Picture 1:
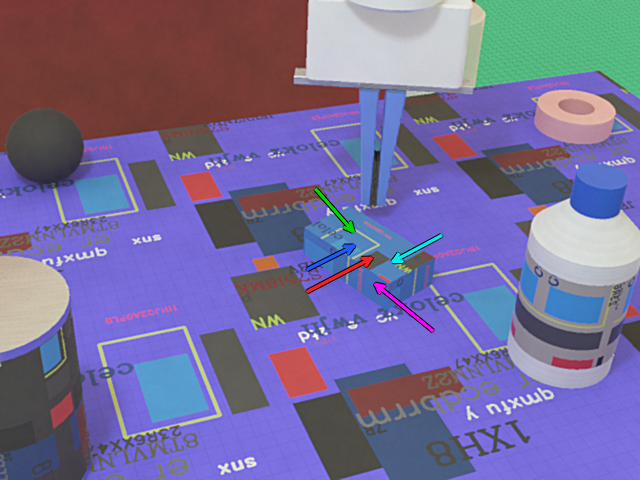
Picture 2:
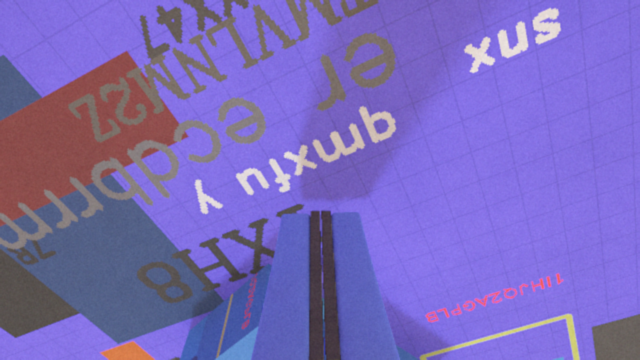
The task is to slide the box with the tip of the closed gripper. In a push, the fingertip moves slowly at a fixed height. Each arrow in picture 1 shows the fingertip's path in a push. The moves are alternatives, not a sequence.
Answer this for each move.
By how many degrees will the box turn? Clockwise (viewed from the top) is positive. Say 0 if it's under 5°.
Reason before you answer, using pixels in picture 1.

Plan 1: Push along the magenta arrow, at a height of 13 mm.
Center of mass: (367, 255)
Path: (432, 330) to (375, 284)
Looking along the push, its line passes 17 mm left of the center of mass.
Pushing on the left turns it clockwise.
Answer: 12

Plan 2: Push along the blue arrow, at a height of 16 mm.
Center of mass: (367, 255)
Path: (307, 269) to (353, 246)
Looking along the push, its line passes 10 mm left of the center of mass.
Pushing on the left turns it clockwise.
Answer: 29

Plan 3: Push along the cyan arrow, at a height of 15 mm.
Center of mass: (367, 255)
Path: (440, 235) to (393, 261)
Looking along the push, its line passes 19 mm left of the center of mass.
Pushing on the left turns it clockwise.
Answer: 31
